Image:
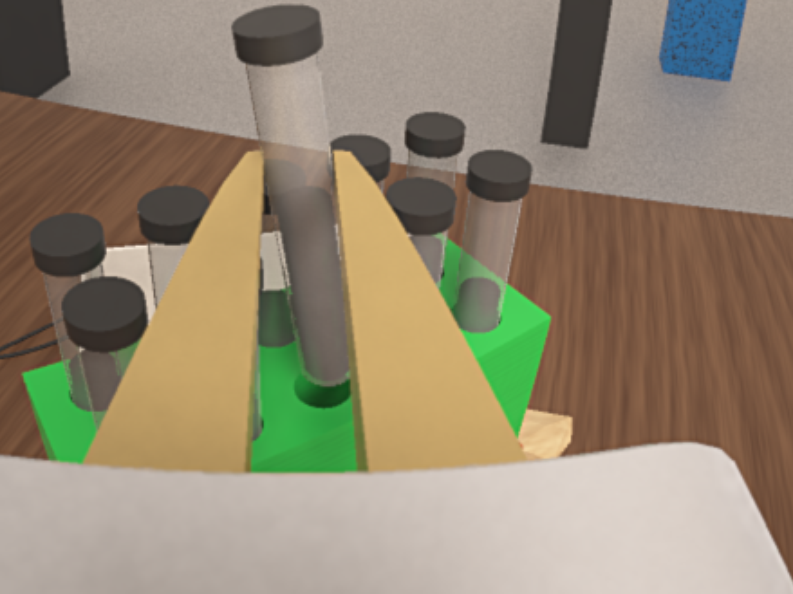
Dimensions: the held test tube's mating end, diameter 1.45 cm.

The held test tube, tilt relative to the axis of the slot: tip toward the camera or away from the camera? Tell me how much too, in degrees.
Away, 1 deg
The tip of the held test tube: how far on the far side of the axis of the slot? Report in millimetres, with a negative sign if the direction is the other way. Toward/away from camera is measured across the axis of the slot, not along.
-2.6
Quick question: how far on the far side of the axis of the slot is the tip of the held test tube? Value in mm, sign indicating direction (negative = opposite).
-2.6
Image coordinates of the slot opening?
[323, 387]
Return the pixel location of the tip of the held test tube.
[329, 367]
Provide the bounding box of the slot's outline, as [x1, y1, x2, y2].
[293, 366, 352, 408]
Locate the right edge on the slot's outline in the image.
[352, 388]
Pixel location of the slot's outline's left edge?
[293, 385]
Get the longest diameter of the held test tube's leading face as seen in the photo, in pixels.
51 px
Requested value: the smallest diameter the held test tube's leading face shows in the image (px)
36 px
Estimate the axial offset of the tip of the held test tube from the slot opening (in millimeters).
10.3 mm
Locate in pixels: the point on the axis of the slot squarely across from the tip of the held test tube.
[324, 360]
